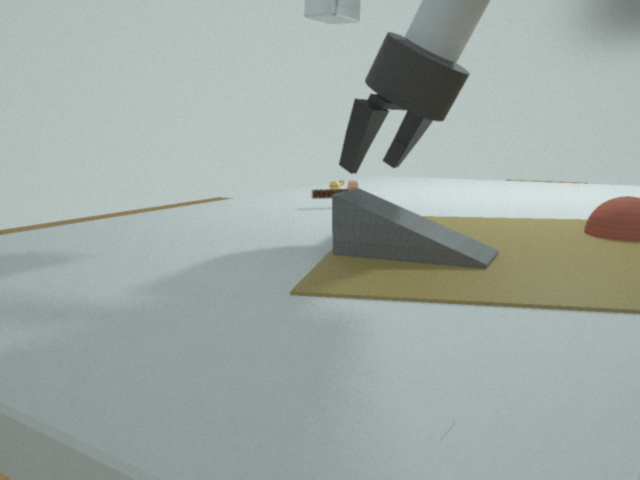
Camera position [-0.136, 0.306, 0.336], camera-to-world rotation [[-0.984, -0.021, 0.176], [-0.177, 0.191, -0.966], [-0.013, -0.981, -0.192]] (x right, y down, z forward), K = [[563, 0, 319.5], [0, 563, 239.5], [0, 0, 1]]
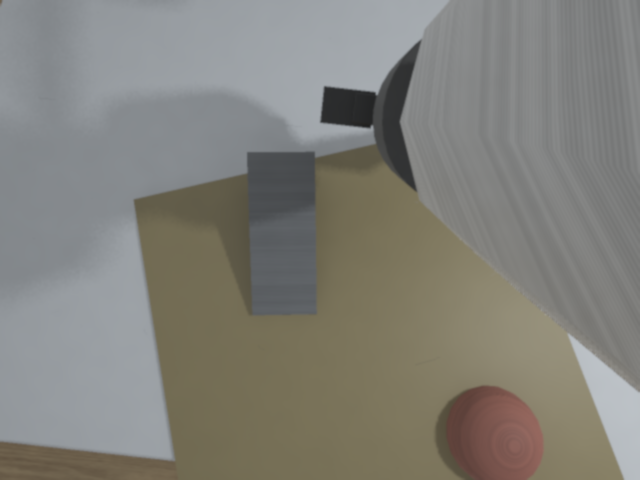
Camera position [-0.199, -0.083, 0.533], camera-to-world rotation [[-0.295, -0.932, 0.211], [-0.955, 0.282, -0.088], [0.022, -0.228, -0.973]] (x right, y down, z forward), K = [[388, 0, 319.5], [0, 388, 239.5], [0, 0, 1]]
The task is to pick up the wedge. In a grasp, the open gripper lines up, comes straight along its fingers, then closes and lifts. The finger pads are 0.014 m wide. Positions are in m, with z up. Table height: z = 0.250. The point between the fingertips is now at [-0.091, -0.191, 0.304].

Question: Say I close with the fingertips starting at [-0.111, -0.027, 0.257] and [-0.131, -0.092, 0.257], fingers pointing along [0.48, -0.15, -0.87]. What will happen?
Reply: A finger hits the wedge on the way in.
